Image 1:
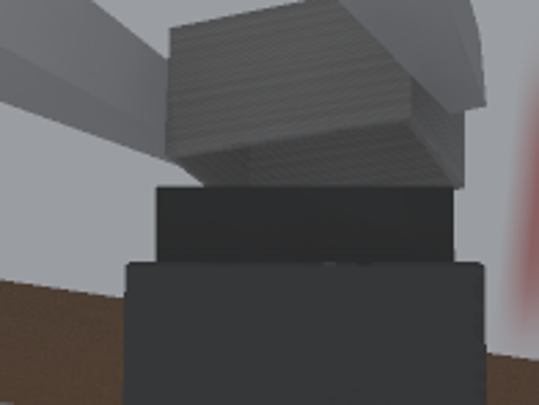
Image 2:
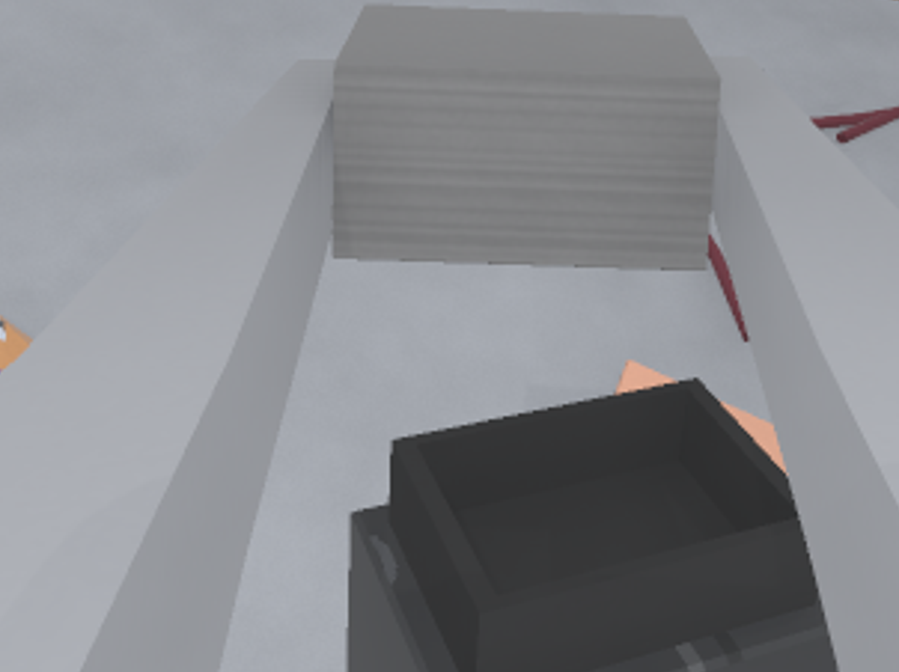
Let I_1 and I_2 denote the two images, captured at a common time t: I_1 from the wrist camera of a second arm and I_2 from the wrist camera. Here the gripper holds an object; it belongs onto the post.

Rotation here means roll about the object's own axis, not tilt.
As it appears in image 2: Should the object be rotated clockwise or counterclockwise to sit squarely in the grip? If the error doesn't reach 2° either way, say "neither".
neither
